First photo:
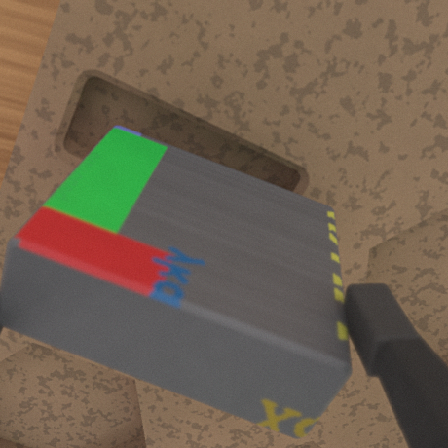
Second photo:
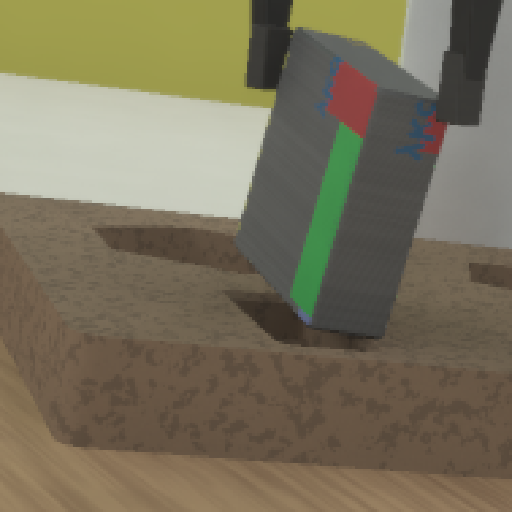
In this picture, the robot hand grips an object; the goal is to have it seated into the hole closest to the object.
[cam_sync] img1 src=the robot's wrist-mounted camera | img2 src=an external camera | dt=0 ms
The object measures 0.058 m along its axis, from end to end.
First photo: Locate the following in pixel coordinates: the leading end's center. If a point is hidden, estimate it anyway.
[211, 198]
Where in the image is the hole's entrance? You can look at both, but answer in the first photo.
[182, 164]
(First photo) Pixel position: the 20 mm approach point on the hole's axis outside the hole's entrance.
[181, 195]
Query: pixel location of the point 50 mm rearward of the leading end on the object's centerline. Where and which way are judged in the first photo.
[173, 317]
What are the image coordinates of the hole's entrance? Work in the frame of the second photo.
[298, 319]
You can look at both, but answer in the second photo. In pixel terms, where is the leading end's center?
[304, 291]
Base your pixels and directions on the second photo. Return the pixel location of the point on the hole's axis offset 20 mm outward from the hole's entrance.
[310, 236]
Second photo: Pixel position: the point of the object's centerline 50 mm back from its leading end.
[361, 95]
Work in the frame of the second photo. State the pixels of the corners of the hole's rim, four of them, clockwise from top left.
[227, 290], [309, 298], [376, 351], [285, 342]
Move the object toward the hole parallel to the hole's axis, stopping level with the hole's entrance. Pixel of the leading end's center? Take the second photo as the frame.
[301, 312]
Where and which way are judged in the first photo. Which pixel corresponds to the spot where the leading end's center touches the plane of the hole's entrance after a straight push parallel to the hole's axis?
[211, 190]
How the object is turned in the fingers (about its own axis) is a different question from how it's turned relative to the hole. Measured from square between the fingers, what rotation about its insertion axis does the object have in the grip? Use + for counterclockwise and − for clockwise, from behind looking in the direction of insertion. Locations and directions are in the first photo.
-18°
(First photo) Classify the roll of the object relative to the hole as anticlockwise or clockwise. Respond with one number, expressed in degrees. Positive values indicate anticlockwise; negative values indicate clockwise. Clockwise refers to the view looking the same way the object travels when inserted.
7
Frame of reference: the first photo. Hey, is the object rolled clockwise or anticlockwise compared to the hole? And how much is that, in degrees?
anticlockwise, 7°
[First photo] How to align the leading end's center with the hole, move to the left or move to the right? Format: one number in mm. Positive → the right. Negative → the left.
-7.2
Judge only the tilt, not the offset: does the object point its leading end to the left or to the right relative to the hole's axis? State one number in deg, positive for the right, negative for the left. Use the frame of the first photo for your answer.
10
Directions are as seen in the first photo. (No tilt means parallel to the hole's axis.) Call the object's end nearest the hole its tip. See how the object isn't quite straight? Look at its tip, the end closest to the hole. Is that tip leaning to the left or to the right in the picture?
Right
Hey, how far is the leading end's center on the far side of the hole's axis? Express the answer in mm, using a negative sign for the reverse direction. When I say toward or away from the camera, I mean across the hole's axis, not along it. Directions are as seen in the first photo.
7.5
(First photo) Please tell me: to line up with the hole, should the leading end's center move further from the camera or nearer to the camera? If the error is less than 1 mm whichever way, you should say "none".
nearer
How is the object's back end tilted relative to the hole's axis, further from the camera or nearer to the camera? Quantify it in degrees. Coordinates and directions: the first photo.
further, 1°
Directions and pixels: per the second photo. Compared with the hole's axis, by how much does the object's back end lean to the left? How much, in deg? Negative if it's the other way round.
-8
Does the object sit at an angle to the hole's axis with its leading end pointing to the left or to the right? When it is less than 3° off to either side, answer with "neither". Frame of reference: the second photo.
left
